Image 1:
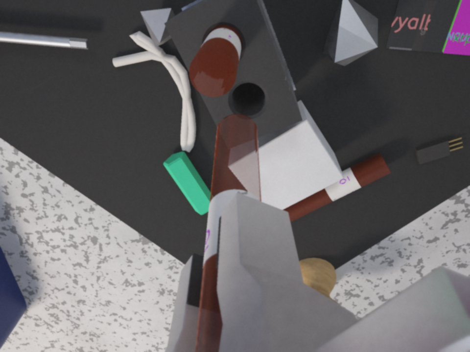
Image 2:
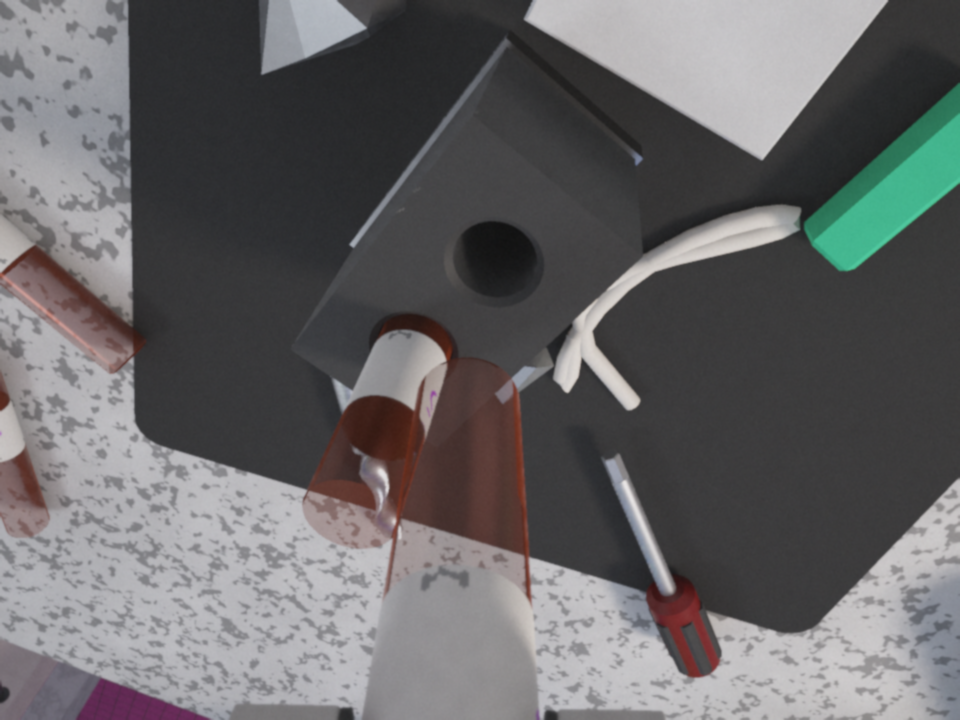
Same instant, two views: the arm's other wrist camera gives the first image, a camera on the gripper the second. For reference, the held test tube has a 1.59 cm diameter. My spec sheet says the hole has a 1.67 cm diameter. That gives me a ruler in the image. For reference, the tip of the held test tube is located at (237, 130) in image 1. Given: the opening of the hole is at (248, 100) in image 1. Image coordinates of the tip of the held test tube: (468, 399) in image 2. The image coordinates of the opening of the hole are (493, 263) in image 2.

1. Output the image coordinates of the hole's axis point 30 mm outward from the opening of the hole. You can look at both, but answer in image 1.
(246, 124)

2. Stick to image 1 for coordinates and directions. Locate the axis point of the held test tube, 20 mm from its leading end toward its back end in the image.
(236, 161)

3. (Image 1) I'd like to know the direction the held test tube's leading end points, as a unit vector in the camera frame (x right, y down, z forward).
[0.02, -0.65, 0.76]

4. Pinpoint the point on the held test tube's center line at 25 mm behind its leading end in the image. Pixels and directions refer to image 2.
(462, 504)

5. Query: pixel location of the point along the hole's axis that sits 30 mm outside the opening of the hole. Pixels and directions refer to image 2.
(469, 350)

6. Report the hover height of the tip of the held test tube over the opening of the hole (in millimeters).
38 mm

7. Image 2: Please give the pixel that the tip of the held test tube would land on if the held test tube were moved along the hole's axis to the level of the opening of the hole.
(498, 280)

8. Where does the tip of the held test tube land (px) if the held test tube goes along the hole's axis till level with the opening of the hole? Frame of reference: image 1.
(240, 98)

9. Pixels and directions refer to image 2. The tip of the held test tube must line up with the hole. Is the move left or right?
Left

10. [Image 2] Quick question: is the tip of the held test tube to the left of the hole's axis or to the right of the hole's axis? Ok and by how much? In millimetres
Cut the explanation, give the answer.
Right, 2 mm

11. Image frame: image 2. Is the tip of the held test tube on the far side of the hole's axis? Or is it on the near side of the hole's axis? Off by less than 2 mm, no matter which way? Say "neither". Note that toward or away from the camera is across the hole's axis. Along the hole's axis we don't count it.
Far side

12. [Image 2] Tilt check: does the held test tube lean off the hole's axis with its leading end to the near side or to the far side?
Far side

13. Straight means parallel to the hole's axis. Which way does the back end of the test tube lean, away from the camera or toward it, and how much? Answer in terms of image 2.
Toward the camera, 7.6 degrees.

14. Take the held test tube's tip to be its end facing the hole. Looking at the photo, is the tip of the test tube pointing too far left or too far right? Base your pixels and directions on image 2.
It's pointing too far left.

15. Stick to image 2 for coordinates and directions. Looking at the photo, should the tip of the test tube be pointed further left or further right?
It should be pointed further right.
